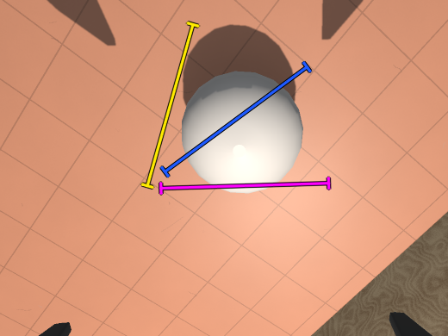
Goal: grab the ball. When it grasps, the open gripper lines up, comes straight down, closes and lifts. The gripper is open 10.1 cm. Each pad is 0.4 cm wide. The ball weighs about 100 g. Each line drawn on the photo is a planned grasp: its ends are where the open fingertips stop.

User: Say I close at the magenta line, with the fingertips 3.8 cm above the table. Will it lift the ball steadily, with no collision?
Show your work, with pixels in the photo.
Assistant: Open fingertips: (160, 188) and (328, 183)
Way in: clear.
The fingers overlap it by 1.4 cm from their tips.
They meet a corner or a slope.
That's too steep for friction to hold.
Answer: No
